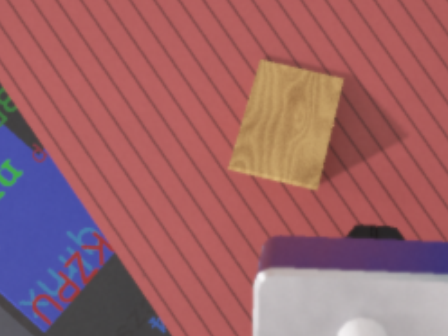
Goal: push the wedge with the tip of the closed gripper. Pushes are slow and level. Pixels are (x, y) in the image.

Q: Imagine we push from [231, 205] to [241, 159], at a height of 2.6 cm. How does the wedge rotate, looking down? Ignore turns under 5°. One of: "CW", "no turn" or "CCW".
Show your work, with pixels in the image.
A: In the image, it goes mostly up.
The center of mass is at [285, 137].
The push's line passes left of the center of mass.
Pushing up, left of the center of mass, turns it clockwise.
Answer: CW
